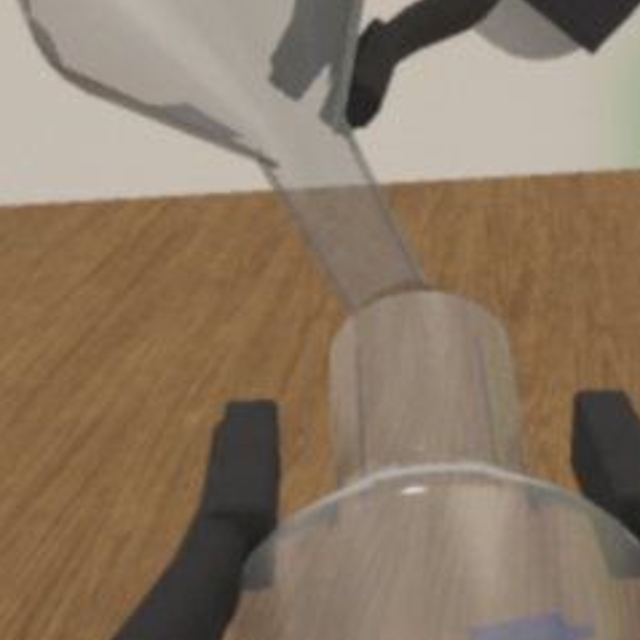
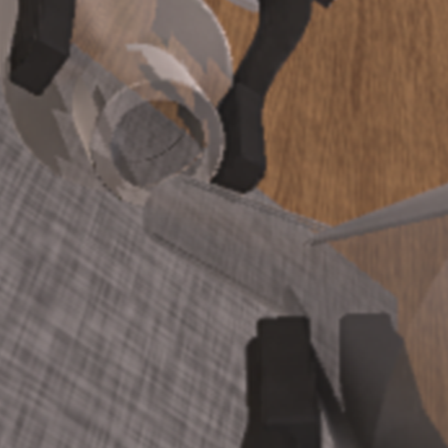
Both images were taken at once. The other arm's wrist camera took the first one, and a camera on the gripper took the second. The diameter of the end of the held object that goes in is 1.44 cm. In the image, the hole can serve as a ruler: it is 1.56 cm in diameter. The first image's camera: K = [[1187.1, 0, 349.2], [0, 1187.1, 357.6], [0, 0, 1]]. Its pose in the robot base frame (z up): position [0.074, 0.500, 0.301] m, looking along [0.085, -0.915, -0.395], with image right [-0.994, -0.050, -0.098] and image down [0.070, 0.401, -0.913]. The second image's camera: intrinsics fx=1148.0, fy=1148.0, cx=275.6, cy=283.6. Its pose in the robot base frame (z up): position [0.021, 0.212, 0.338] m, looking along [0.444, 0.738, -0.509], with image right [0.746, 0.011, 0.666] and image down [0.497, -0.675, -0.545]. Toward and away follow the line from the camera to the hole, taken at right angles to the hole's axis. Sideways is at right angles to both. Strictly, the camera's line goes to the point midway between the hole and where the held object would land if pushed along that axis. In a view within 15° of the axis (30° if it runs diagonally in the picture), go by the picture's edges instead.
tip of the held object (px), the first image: (391, 307)
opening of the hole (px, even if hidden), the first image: (418, 354)
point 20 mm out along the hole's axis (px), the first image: (409, 247)
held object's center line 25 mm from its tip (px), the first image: (317, 170)
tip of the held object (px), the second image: (172, 209)
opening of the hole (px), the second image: (158, 145)
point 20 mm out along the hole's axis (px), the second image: (183, 189)
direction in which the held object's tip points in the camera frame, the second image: [-0.69, -0.33, 0.65]
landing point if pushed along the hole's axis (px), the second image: (155, 179)
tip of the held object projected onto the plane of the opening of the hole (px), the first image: (396, 382)

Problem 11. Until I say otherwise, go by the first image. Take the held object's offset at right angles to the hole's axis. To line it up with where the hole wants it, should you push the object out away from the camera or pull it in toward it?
Pull in

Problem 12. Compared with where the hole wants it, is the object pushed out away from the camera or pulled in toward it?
Pushed out

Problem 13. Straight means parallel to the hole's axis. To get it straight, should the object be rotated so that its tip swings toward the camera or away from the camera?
Toward the camera

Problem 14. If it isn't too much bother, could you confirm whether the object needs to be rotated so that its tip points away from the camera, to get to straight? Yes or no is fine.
No

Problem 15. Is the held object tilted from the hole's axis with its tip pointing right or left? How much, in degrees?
21° right

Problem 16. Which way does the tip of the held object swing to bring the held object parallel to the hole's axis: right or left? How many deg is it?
21° left

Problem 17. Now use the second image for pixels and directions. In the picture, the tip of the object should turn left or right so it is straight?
right

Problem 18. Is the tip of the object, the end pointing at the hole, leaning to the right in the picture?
No

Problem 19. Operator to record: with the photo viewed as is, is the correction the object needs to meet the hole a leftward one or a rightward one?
Rightward

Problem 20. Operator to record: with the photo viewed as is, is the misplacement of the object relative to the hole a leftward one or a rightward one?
Leftward
